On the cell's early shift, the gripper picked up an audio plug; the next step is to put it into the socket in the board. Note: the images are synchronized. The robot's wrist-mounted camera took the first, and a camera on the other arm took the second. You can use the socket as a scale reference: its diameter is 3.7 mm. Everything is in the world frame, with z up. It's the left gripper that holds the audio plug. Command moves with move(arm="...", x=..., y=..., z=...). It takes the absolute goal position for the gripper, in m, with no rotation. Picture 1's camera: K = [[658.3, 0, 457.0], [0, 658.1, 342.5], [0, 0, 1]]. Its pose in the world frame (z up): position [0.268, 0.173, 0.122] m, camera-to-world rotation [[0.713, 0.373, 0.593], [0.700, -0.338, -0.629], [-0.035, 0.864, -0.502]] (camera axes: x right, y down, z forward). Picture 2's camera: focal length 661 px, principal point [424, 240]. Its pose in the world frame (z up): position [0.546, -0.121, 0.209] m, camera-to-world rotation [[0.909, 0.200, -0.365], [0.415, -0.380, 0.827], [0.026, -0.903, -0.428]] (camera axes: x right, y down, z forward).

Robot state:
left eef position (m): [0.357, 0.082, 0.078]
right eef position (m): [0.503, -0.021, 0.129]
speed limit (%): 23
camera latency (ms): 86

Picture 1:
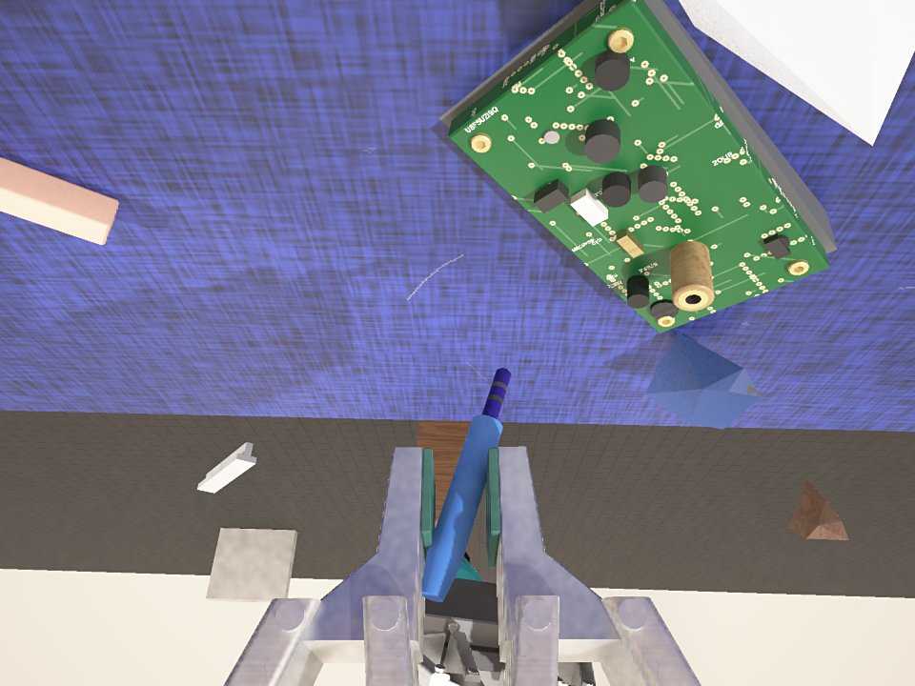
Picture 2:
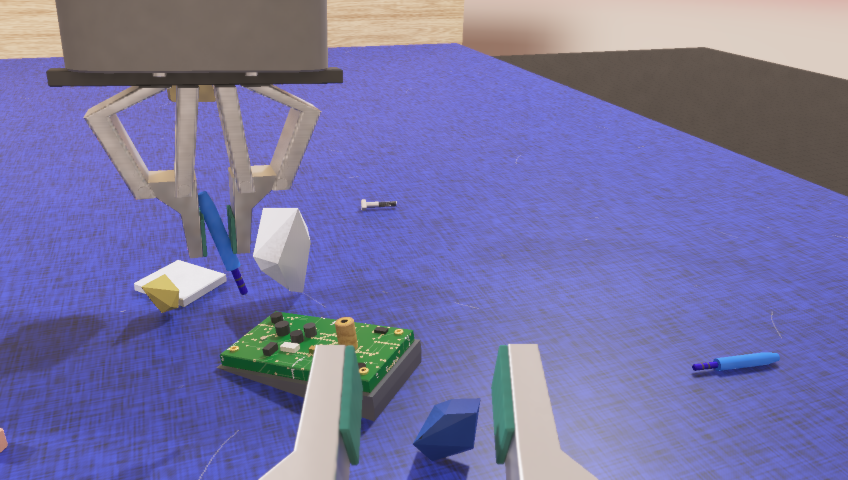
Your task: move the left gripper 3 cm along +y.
move(arm="left", x=0.357, y=0.112, z=0.078)
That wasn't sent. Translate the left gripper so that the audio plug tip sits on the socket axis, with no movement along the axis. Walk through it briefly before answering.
Now at [0.357, 0.082, 0.078]
Move by [0.030, 0.030, 0.005]
x: 0.357 + 0.030 = 0.387
y: 0.082 + 0.030 = 0.112
z: 0.078 + 0.005 = 0.083
Answer: move(arm="left", x=0.387, y=0.112, z=0.083)
